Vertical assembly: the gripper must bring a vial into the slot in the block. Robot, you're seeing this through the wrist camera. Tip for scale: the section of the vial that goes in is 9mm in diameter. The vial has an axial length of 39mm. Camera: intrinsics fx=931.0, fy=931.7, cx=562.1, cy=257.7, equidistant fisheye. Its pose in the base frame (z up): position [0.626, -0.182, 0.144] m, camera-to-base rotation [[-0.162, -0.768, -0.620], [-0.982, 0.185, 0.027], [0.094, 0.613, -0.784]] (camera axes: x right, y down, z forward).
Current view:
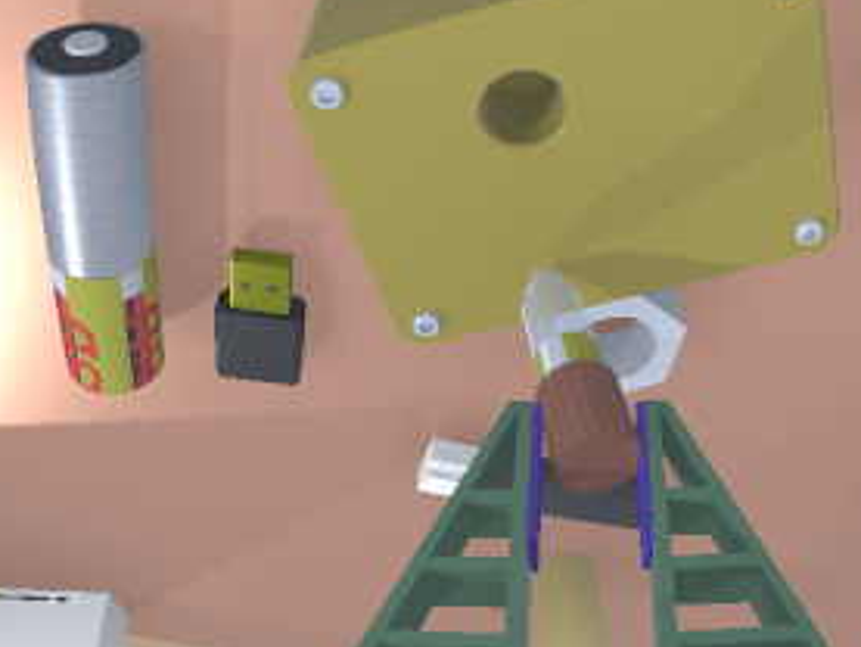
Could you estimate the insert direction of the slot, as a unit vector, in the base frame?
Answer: [0.00, 0.00, -1.00]

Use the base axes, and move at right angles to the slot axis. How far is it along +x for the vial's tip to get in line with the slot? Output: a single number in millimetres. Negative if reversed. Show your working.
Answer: Move right ≈ 0.5 mm, along [-0.08, -1.00, 0.00]
Move farther from the camera ≈ -26.8 mm, along [-1.00, 0.08, 0.00]
x: 0.5 × -0.08 + -26.8 × -1.0 = 26.8 mm
So: 26.8

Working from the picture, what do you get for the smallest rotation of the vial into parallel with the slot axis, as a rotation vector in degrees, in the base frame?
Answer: [-6, 1, 0]

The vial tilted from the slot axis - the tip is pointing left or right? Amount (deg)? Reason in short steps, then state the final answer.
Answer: Tip at [541, 271]
30 mm back along its center line: [584, 413]
If it were straight, that would be at [558, 416]
The difference has a component of 25.5 px right
At about 7.7 px/mm, that's 25.5 / 7.7 = 3.3 mm
Its back end leans asin(3.3 / 30) = 6° that way, so its tip points left
So: 6° left

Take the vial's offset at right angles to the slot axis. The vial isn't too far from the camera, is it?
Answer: Yes, it is.

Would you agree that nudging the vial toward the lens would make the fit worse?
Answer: No

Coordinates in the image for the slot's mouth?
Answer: [525, 111]

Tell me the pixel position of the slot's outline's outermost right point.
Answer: [567, 106]

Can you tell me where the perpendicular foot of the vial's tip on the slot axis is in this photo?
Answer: [526, 119]

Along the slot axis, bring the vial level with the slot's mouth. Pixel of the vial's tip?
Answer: [539, 262]
